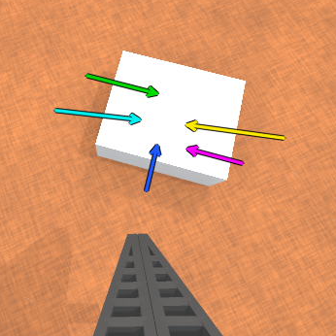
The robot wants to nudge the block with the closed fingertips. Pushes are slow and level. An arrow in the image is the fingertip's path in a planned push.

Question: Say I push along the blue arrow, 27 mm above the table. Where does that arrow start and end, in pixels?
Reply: From (146, 190) to (157, 146)

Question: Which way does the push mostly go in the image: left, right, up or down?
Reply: up

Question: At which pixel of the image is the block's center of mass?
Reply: (167, 120)

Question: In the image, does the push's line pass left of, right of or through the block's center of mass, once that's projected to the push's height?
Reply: Through it

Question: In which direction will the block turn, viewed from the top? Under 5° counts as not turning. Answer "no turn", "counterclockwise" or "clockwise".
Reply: no turn
